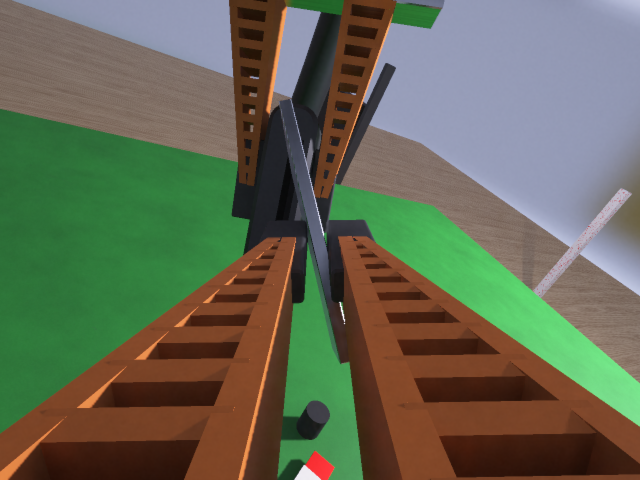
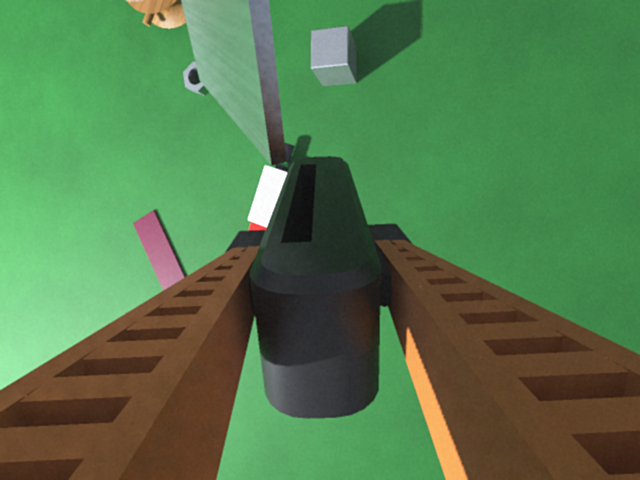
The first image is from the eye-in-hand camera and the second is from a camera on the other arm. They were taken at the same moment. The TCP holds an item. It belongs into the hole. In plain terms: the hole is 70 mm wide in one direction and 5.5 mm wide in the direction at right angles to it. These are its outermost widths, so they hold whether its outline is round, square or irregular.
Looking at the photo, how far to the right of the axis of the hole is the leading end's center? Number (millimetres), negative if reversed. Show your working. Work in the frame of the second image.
Leading end at x=233, y=112, hole at x=304, y=190
Gap along the axis ≈ 19.5 mm
Pushed straight in, it lands at x=242, y=184
Its miss has a component of 61.1 px to the left
Scale that way ≈ 3.7 px/mm
Offset = 61.1 / 3.7 = 16.5 mm
So: -16.5
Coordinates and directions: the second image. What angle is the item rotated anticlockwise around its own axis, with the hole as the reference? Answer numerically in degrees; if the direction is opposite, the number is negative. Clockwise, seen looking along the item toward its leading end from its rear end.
25
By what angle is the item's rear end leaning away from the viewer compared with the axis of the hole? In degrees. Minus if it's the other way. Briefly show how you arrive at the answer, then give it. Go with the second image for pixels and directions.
If it were straight, the item would be seen about 87° from end-on
It's seen about 71° from end-on
Its rear end leans 87 - 71 = 16° toward the viewer, so its leading end points away from the viewer
So: -16
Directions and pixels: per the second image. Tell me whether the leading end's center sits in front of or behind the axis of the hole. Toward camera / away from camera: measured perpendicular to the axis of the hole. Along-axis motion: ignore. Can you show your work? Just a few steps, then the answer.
Leading end at x=233, y=112, hole at x=304, y=190
Gap along the axis ≈ 19.5 mm
Pushed straight in, it lands at x=242, y=184
Its miss has a component of 10.8 px away from the viewer
Scale that way ≈ 0.9 px/mm
Offset = 10.8 / 0.9 = 12.0 mm
So: behind
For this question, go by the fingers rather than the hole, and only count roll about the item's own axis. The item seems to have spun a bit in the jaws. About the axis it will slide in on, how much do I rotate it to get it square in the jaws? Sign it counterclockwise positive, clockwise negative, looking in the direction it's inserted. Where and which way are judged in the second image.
-12°
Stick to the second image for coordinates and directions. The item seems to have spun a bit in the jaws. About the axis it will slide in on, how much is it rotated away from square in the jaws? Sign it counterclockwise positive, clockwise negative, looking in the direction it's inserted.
12°
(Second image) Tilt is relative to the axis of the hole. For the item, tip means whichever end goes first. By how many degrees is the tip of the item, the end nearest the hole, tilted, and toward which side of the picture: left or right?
2° to the right
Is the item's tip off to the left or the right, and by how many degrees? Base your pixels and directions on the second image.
The right, 2°
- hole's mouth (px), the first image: x=281, y=220
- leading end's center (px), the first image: x=315, y=256
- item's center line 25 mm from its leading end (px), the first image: x=314, y=243
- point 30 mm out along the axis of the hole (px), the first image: x=268, y=222
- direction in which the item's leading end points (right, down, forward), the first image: [0.00, 0.20, 0.98]
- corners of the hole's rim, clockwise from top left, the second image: x=300, y=164, x=316, y=163, x=311, y=241, x=280, y=243
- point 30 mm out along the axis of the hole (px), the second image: x=296, y=64
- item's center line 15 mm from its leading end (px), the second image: x=221, y=51
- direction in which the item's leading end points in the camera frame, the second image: [0.05, 0.78, 0.62]
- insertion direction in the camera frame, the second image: [0.04, 0.92, 0.38]
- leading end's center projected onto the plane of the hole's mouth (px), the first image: x=318, y=251
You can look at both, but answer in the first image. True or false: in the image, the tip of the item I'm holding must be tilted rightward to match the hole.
True
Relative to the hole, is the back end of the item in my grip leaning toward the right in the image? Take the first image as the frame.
Yes
